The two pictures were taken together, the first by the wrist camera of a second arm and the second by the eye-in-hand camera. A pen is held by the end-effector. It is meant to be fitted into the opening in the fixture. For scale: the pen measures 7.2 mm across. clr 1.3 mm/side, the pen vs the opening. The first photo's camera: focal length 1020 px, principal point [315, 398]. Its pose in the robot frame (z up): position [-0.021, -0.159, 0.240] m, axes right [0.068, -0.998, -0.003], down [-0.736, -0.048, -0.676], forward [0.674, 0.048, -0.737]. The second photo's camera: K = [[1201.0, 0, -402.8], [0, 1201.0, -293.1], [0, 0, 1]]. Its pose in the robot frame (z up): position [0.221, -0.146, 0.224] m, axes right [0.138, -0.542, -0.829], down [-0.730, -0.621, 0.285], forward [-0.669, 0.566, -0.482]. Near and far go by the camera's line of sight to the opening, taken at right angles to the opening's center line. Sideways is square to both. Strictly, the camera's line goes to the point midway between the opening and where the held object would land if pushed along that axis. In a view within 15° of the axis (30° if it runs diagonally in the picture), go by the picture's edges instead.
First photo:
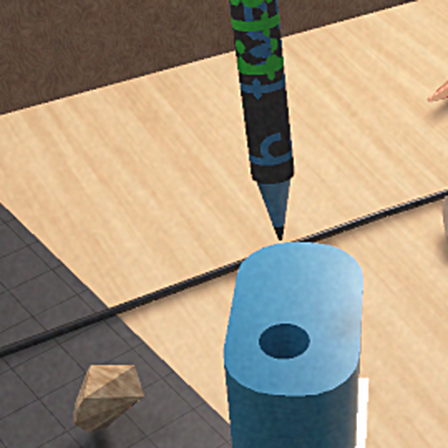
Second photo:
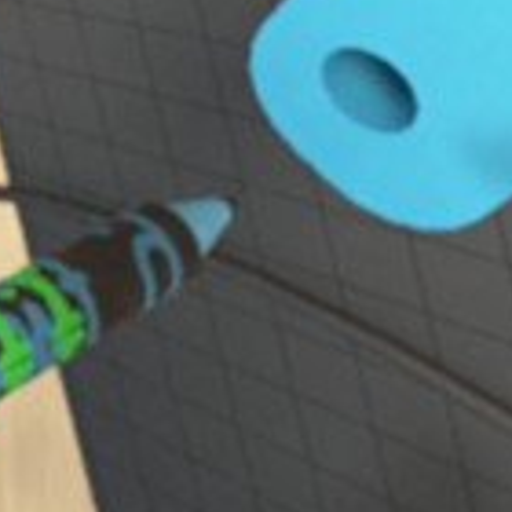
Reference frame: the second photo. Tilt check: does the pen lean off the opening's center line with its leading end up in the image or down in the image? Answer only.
down

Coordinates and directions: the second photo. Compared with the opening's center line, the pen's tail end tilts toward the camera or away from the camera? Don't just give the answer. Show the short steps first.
Leading end at [237, 199]
20 mm back along its center line: [111, 273]
If it were straight, that would be at [108, 308]
The difference has a component of 22.1 px toward the camera
At about 6.62 px/mm, that's 22.1 / 6.62 = 3.3 mm
Its tail end leans asin(3.3 / 20) = 9° that way, so its leading end points away from the camera
So: toward
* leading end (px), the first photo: [280, 239]
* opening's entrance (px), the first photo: [284, 341]
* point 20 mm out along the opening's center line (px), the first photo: [281, 258]
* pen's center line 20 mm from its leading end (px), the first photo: [267, 128]
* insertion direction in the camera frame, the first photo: [0.00, 0.68, 0.74]
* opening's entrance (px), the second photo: [368, 90]
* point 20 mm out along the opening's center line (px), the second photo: [262, 179]
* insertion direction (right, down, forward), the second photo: [0.83, -0.28, 0.48]
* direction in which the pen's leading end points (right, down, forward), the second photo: [0.84, -0.10, 0.54]
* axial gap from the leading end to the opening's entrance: 24.2 mm
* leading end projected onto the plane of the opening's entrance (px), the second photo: [367, 90]
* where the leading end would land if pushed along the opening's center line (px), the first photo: [284, 341]

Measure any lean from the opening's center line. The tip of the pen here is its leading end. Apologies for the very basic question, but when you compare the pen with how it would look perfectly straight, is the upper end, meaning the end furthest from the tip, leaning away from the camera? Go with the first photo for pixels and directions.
Yes

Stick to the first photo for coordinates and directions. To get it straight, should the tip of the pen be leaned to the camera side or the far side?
Lean it 10° to the far side.
